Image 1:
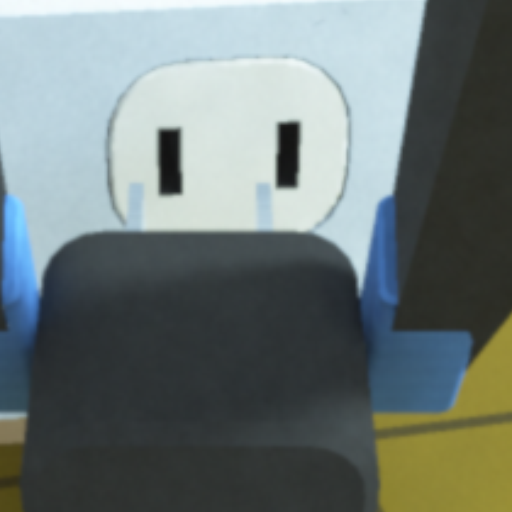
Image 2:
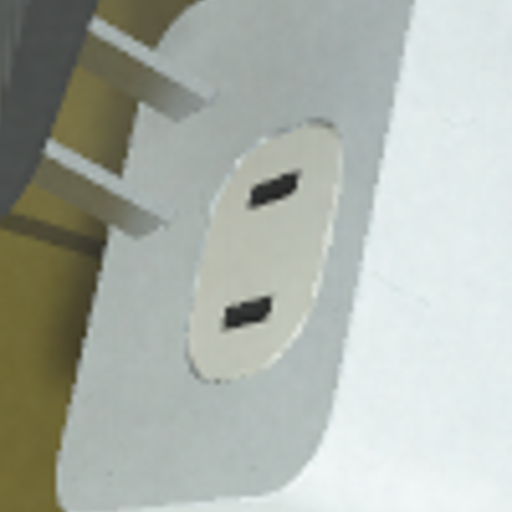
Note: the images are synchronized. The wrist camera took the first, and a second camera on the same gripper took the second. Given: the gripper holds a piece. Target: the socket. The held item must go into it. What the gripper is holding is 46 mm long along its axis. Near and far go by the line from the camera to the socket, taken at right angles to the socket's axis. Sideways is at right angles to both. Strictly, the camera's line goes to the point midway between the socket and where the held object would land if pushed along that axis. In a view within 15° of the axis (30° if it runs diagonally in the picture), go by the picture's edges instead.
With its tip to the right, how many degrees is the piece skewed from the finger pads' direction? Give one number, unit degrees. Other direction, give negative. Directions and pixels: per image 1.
0
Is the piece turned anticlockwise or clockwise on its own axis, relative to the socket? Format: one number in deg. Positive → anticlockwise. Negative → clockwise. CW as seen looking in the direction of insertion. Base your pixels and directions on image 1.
0
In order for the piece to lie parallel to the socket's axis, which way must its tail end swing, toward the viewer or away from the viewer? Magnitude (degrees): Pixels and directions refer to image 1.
toward, 2°
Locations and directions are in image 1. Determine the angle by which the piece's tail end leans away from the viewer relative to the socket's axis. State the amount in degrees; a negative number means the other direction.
2
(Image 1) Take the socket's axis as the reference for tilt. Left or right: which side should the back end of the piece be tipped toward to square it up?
Right
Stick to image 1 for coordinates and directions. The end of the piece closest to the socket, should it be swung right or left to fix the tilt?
It should be swung left.
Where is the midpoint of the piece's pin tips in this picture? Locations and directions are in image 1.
(199, 209)
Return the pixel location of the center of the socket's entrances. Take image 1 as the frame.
(229, 159)
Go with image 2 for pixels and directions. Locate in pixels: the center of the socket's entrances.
(260, 251)
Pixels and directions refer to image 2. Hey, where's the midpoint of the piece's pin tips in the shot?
(179, 166)
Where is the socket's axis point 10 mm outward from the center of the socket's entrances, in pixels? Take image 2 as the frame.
(176, 213)
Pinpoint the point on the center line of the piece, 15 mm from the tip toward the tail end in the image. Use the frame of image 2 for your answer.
(45, 90)
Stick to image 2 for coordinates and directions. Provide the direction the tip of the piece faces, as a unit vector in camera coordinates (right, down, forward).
[0.85, 0.38, 0.36]
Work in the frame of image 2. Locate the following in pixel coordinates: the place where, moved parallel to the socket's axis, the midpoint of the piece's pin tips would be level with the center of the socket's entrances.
(269, 209)
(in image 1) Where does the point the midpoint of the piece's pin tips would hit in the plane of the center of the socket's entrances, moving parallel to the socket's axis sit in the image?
(188, 161)
